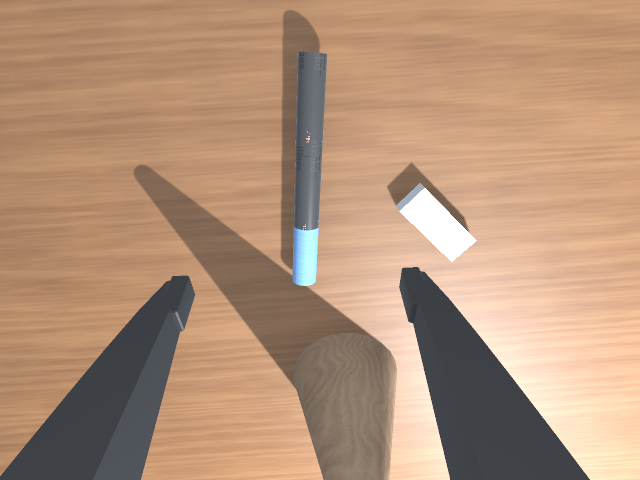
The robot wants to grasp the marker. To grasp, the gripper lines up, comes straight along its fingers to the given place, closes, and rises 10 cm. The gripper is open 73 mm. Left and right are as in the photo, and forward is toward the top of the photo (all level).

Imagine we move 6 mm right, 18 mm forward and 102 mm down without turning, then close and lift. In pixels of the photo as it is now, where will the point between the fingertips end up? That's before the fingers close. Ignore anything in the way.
(312, 165)

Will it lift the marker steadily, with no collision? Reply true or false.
false

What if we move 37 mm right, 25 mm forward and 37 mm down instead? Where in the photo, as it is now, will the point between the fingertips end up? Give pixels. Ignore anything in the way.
(385, 183)

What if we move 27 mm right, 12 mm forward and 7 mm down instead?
(373, 241)
